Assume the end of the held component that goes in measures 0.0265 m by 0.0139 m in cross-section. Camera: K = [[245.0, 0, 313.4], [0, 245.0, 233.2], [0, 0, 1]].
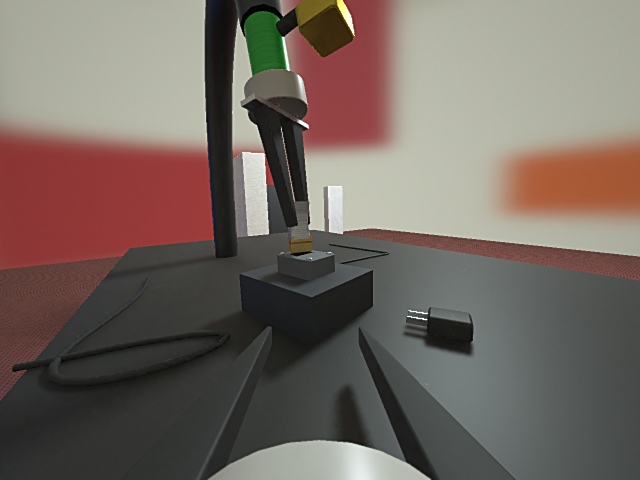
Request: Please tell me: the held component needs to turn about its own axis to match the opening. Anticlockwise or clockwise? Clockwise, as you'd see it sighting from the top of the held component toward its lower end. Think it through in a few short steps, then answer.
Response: Across its lower end, its midline runs from (289, 252) to (308, 250)
Matched to the opening, that would run from (291, 252) to (306, 250)
So it's rolled about 18° clockwise
Answer: Anticlockwise
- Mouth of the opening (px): (300, 253)
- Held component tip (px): (299, 251)
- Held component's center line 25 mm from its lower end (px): (298, 229)
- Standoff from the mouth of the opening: 1.5 mm
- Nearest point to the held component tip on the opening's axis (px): (300, 252)
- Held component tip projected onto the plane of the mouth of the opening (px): (299, 252)
